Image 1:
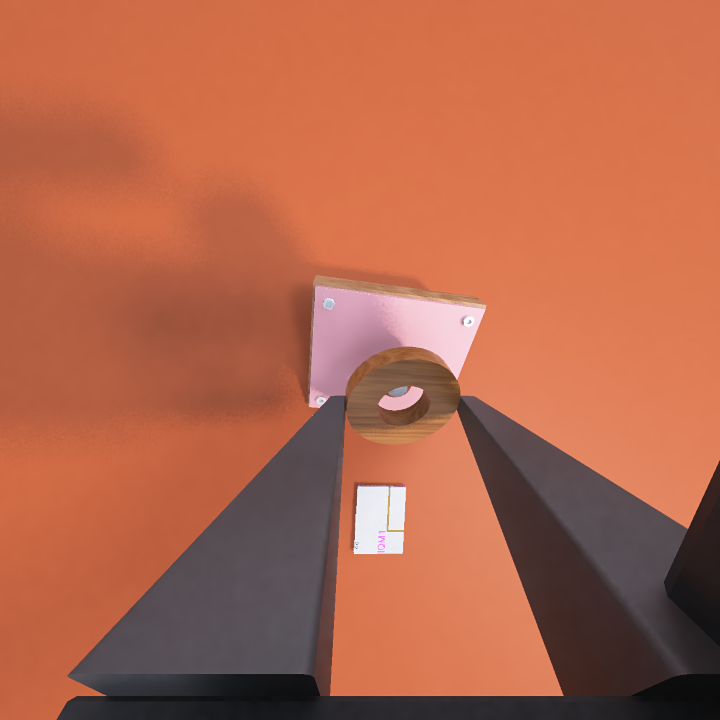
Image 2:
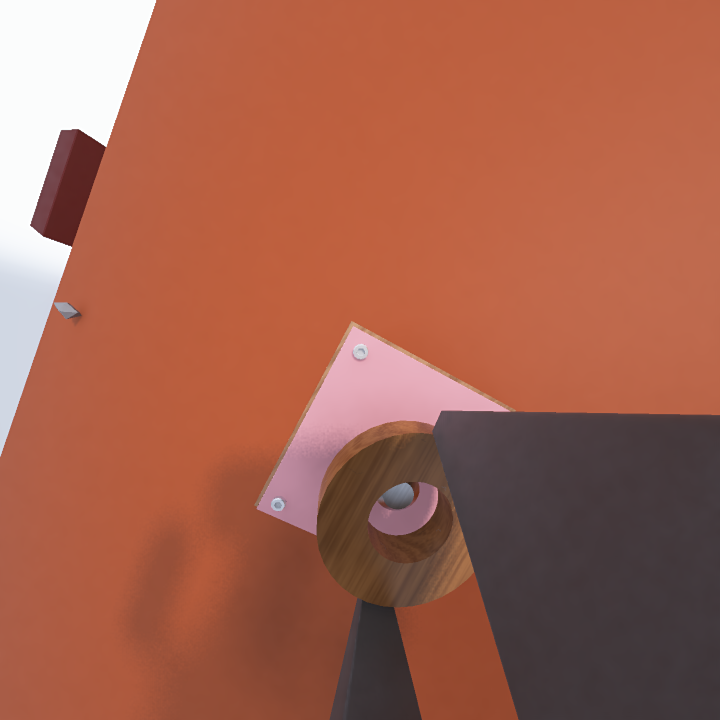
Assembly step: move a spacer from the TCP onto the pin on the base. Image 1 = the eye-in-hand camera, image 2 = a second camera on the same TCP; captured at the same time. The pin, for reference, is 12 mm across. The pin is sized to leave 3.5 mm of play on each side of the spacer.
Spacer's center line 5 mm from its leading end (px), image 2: (407, 513)
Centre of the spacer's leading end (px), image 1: (398, 392)
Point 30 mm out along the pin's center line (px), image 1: (413, 452)
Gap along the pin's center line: 0.20 cm
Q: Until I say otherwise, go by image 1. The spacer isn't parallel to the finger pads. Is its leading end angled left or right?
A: Left
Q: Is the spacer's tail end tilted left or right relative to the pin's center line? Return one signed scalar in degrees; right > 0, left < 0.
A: 3.1
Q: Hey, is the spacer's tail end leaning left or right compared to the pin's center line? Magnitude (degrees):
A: Right, 3.1 degrees
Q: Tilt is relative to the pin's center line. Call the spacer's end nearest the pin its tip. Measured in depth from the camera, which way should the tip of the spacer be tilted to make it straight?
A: Away from the camera
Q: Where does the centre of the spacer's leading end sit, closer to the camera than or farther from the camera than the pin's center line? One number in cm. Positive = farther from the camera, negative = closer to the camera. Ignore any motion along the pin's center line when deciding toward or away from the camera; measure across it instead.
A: 0.03
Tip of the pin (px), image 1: (397, 388)
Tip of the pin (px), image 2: (398, 495)
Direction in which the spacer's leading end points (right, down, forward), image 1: [-0.10, -0.56, 0.82]
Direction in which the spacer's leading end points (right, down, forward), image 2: [-0.11, -0.11, 0.99]
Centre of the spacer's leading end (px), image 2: (401, 499)
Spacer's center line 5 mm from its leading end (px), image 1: (401, 401)
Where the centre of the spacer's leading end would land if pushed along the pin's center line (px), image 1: (397, 388)
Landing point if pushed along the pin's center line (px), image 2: (399, 494)
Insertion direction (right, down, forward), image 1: [-0.03, -0.51, 0.86]
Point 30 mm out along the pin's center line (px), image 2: (437, 638)
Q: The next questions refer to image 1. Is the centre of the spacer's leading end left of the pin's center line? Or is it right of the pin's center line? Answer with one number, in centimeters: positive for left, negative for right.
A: -0.03
